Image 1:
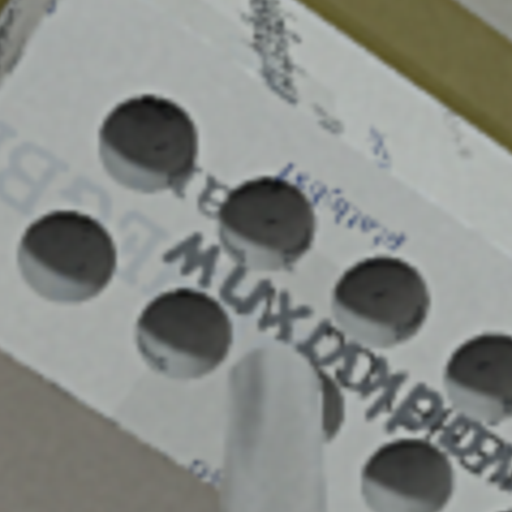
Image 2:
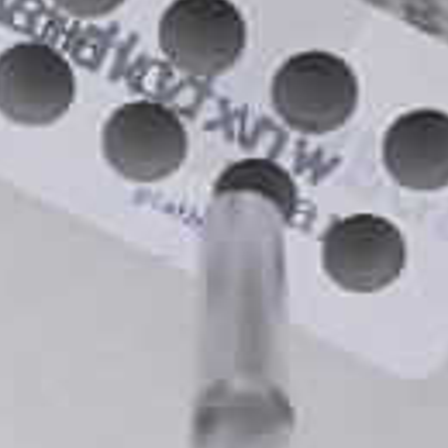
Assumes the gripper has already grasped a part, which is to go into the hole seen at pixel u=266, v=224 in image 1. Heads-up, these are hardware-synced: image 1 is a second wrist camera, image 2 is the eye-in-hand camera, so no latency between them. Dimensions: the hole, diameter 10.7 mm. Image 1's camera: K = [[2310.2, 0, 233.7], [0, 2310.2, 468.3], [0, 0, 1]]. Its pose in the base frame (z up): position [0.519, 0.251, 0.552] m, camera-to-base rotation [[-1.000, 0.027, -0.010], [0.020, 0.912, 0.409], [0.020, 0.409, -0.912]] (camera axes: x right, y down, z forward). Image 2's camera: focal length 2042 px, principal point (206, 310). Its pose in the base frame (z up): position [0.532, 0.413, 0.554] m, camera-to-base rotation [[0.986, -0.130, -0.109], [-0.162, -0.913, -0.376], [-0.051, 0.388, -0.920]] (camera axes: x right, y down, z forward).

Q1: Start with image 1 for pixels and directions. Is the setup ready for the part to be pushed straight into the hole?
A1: Not yet. Shift the part 1.0 mm right and 7.0 mm towards the camera. Then push it straight in.
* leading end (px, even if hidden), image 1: (273, 387)
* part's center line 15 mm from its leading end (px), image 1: (273, 447)
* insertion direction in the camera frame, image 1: [-0.02, -0.41, 0.91]
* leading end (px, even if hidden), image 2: (241, 227)
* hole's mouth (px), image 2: (255, 198)
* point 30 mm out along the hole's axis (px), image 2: (247, 289)
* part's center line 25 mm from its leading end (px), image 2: (241, 318)
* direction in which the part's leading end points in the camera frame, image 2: [0.01, -0.40, 0.92]
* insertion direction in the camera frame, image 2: [0.05, -0.39, 0.92]
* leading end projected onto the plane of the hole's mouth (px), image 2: (249, 144)
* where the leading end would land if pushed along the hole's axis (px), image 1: (263, 286)
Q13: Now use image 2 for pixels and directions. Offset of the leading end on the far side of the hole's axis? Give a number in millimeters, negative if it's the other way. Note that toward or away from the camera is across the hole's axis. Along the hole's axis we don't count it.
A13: -7.0
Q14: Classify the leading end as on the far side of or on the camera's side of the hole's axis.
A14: camera's side
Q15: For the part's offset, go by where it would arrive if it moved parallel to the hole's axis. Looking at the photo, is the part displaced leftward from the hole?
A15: Yes
